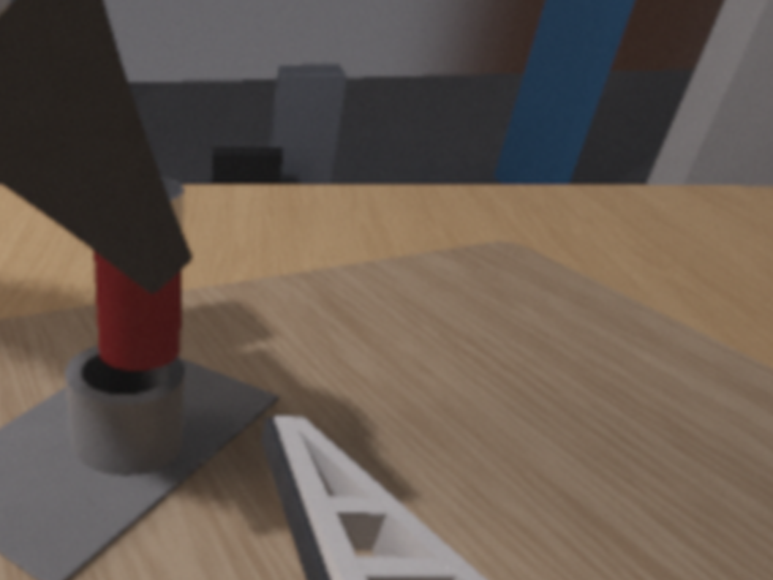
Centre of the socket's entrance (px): [124, 370]
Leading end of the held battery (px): [139, 349]
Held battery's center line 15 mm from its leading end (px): [138, 306]
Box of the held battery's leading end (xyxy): [98, 329, 181, 371]
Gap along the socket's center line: 7 mm
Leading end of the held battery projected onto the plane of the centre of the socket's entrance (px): [140, 367]
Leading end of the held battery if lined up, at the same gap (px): [124, 352]

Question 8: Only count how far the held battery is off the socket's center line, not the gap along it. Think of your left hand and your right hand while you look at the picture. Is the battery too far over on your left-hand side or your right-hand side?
It's too far over on the right-hand side.

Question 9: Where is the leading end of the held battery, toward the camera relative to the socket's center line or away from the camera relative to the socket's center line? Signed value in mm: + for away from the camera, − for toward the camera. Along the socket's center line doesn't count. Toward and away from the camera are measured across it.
2

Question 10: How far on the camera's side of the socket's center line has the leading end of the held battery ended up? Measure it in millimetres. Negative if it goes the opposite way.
-2
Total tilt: 1°
